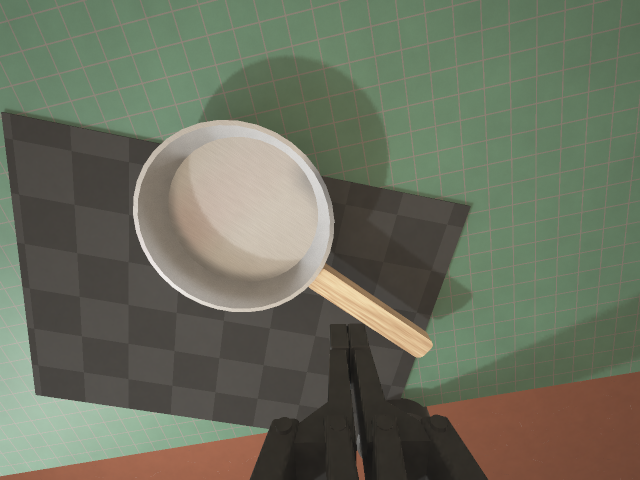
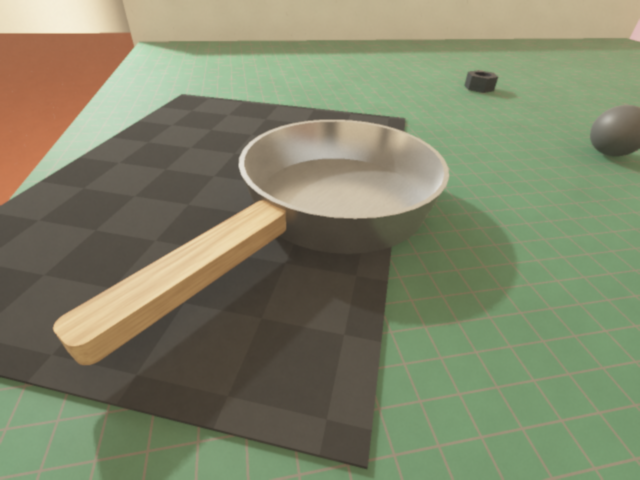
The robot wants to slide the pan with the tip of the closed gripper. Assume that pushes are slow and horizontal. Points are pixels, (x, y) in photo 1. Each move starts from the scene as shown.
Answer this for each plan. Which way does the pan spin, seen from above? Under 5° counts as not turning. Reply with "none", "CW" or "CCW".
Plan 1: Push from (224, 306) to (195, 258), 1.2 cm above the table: CW
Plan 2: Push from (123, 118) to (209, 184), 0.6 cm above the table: none
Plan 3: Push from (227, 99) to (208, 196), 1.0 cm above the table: CCW
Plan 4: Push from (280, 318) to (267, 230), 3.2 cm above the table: CCW
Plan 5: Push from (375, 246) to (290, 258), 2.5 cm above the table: CW
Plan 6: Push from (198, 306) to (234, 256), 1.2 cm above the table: none
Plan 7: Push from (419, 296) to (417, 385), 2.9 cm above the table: CW
